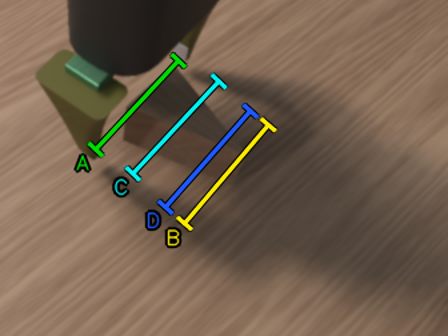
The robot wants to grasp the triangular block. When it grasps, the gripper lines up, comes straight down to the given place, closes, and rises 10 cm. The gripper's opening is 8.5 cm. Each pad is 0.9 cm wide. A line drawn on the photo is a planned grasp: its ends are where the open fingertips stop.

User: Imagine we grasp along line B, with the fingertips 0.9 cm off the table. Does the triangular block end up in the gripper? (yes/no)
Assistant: yes
